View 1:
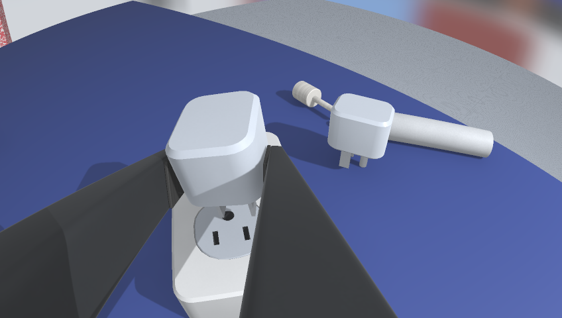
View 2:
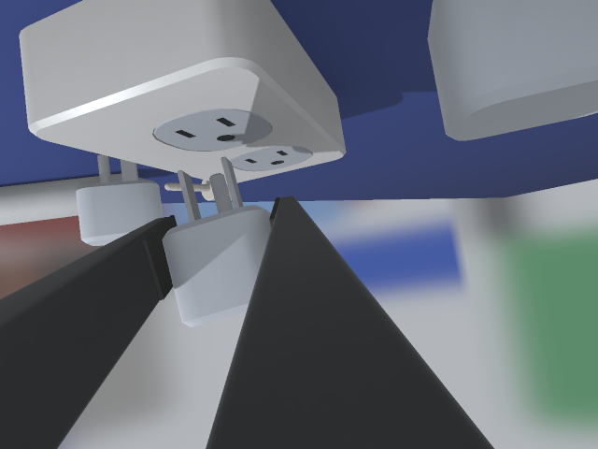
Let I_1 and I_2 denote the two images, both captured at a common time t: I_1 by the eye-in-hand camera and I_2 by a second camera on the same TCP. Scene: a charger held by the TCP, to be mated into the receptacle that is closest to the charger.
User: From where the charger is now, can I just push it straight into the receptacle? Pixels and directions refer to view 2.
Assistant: No. Swing the charger's back end 6.6° to the left and 4.3° away from the viewer, pivoting on its tip. Twist it 14.6° anticlockwise, as seen from its back end. Shift the charger 2.9 mm to the right and 7.0 mm toward the viewer. Then slide it straight in.
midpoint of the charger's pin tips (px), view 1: (240, 201)
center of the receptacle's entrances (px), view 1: (229, 226)
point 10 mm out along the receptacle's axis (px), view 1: (226, 210)
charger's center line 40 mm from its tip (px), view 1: (214, 121)
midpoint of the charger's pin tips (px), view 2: (210, 170)
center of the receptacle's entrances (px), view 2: (215, 133)
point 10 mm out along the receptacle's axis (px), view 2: (220, 167)
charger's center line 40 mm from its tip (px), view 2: (245, 302)
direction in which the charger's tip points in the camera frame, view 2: [-0.28, -0.95, 0.13]
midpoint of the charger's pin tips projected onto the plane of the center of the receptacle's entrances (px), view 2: (206, 141)
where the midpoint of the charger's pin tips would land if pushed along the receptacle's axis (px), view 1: (241, 215)

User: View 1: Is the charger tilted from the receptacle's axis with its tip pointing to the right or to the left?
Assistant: right
